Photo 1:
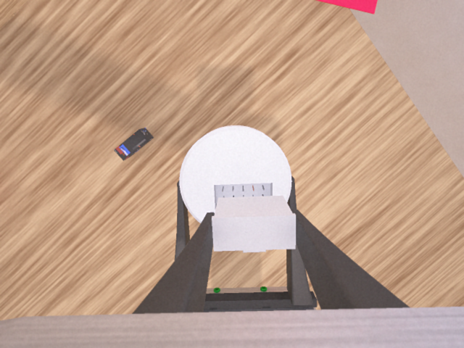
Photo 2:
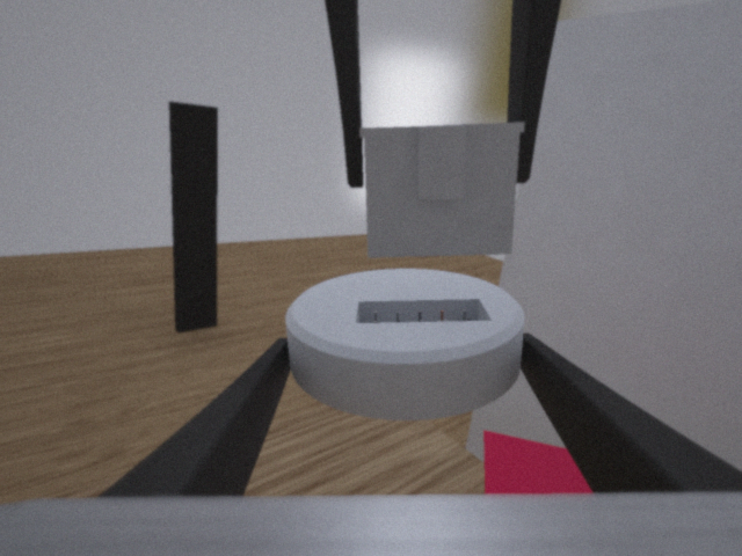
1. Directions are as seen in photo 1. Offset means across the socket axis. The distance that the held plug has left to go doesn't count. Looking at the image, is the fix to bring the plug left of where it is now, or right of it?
The fix is to bring it left.

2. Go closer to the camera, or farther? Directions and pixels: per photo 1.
Closer.

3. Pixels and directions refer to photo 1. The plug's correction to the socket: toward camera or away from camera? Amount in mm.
Toward camera, 2.2 mm.
